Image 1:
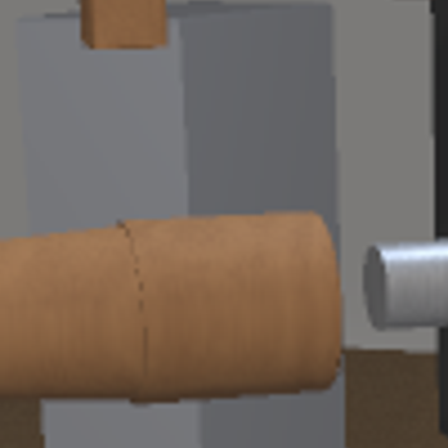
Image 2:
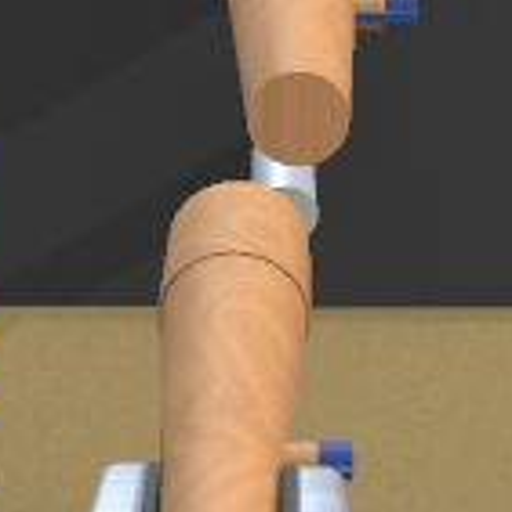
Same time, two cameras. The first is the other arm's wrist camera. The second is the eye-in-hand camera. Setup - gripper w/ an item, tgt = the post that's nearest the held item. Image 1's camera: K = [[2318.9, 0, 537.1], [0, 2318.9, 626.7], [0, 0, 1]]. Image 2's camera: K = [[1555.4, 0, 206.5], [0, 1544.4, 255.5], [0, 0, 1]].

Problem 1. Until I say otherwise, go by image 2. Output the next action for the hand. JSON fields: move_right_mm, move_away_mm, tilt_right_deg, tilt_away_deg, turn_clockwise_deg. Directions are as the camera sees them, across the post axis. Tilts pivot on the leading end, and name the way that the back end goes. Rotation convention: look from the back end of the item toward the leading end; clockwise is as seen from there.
{"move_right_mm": 6.9, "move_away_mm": -2.3, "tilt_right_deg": 1, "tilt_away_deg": 0, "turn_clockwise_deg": 0}
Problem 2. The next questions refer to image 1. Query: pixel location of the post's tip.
(375, 287)
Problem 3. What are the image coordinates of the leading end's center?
(319, 301)
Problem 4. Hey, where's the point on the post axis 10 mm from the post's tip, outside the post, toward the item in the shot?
(292, 293)
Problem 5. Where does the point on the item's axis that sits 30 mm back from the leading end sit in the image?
(65, 317)
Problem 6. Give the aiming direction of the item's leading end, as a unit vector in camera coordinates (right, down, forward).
[0.94, -0.11, 0.33]
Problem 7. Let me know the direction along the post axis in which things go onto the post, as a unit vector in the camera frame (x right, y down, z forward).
[0.93, -0.11, 0.34]
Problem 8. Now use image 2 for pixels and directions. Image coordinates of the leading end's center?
(239, 243)
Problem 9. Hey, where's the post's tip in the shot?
(284, 215)
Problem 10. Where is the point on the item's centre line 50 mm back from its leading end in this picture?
(226, 428)
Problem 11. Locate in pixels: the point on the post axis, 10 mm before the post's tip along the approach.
(285, 245)
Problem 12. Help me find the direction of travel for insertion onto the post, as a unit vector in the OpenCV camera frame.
[0.03, -0.46, 0.89]
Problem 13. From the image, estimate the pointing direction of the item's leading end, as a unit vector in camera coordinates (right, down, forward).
[0.05, -0.46, 0.89]
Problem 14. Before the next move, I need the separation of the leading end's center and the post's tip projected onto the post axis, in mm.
4.8 mm
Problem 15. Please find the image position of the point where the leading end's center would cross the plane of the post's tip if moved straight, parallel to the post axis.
(239, 229)
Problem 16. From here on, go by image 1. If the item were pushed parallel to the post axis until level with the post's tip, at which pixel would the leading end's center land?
(358, 299)
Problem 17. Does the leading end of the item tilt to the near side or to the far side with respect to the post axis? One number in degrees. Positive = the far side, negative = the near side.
-1.0
